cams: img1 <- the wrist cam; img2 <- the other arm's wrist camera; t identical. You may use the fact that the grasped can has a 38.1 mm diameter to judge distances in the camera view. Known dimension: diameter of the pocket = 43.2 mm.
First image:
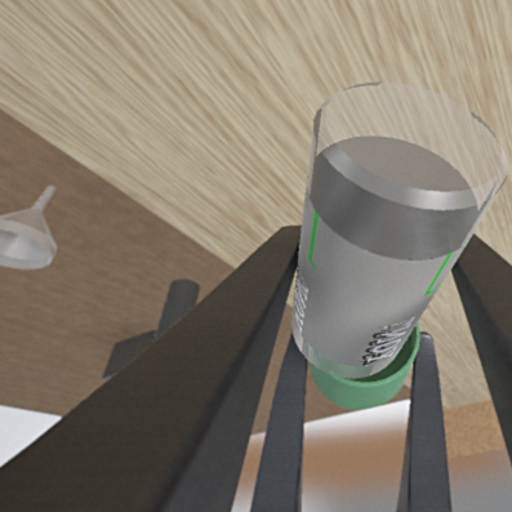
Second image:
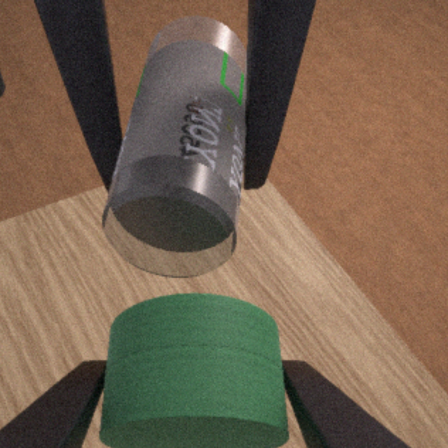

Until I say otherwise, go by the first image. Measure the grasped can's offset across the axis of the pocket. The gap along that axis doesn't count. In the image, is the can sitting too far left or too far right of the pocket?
Left
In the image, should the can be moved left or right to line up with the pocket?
Right
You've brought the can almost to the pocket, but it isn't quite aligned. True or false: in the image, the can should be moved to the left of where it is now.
False
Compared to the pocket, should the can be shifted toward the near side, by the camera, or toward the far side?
Toward the far side, 11.3 mm.
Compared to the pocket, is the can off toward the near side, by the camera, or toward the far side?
Toward the near side, 11.3 mm.
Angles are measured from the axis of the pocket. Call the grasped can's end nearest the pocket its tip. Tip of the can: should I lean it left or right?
Right.
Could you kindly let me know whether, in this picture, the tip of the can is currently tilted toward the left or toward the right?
The tip is tilted toward the left.
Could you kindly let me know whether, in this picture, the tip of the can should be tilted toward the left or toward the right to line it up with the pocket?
The tip should be tilted toward the right.
